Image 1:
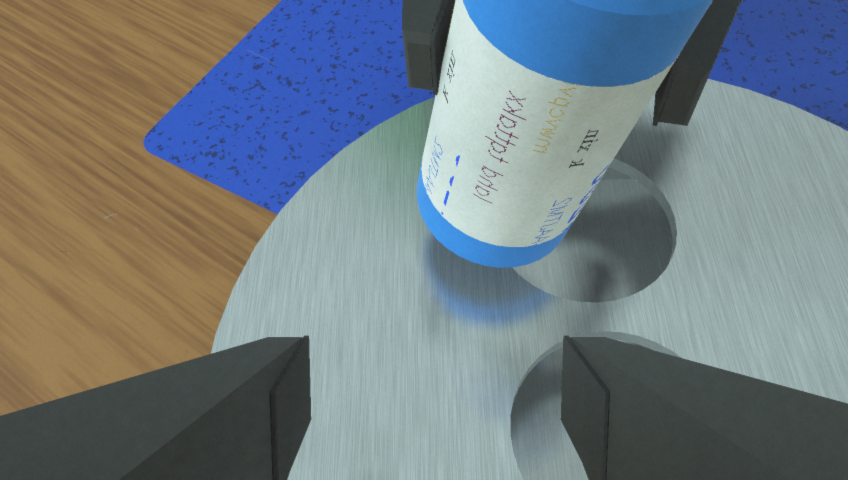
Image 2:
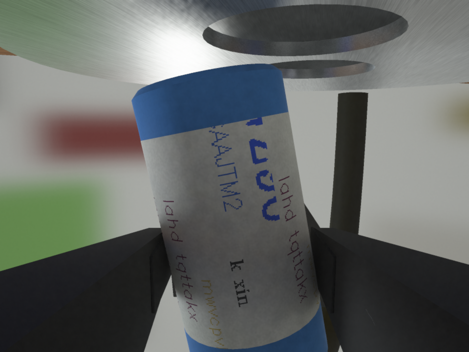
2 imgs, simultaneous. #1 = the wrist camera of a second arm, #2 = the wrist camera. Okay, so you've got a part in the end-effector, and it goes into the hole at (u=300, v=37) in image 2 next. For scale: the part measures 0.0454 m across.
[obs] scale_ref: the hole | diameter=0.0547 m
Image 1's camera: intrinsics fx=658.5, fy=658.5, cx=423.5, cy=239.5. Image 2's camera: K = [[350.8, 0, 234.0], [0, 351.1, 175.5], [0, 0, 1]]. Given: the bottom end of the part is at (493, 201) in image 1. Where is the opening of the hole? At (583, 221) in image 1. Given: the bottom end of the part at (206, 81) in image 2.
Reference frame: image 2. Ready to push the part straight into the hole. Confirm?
Not yet. Tilt the part's rear end 11 deg to the left, pivoting on its leading end. Shift the part 2.7 cm to the right and 0.5 cm nearer to the camera. Then guide it straight in.
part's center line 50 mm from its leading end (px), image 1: (541, 81)
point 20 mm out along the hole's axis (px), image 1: (594, 181)
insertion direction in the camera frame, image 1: [0.06, 0.54, 0.84]
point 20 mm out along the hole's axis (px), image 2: (298, 109)
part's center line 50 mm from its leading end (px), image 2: (237, 237)
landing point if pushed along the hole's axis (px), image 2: (205, 42)
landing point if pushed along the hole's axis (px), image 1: (491, 222)
